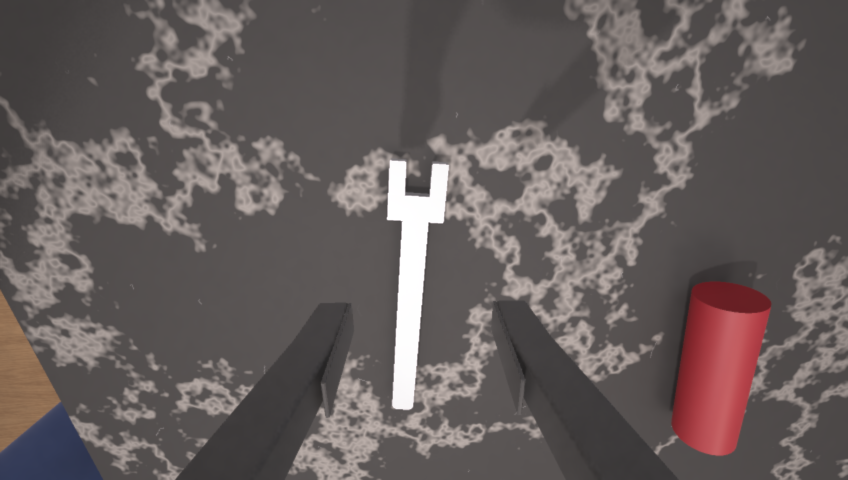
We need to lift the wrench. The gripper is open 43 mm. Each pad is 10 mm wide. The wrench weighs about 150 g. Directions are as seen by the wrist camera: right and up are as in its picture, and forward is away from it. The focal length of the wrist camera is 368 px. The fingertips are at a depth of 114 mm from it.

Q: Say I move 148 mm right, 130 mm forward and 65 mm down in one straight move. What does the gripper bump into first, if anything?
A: The rod

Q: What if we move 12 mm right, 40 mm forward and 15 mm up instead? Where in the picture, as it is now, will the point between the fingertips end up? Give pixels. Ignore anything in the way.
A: (451, 259)

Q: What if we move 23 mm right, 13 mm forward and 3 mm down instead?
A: (489, 317)

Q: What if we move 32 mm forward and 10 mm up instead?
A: (422, 273)

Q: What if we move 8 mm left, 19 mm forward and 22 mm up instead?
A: (400, 243)
